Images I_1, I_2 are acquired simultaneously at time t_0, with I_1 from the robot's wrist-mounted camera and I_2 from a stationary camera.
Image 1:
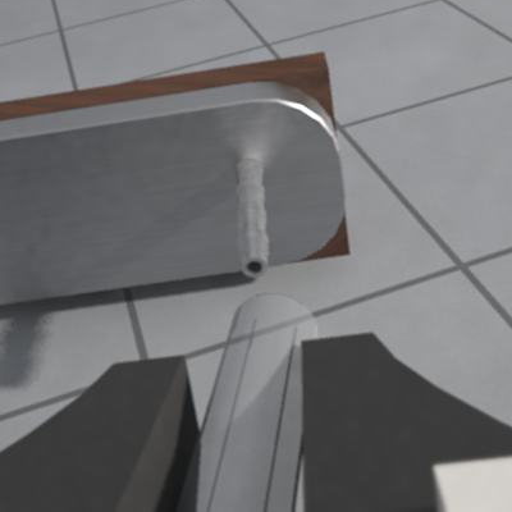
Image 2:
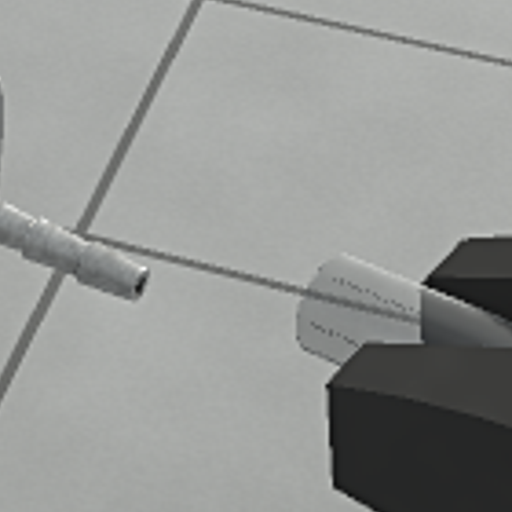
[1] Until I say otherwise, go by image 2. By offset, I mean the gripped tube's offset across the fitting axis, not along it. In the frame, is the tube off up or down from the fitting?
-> up
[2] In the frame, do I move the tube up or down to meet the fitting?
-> down
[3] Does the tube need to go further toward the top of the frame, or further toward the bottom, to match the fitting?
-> Further toward the bottom
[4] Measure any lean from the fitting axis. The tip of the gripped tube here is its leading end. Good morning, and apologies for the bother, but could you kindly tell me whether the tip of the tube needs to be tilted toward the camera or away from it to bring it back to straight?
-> Toward
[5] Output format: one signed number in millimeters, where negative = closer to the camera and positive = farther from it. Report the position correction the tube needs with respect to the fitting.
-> 1.3
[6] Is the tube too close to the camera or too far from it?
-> Too close
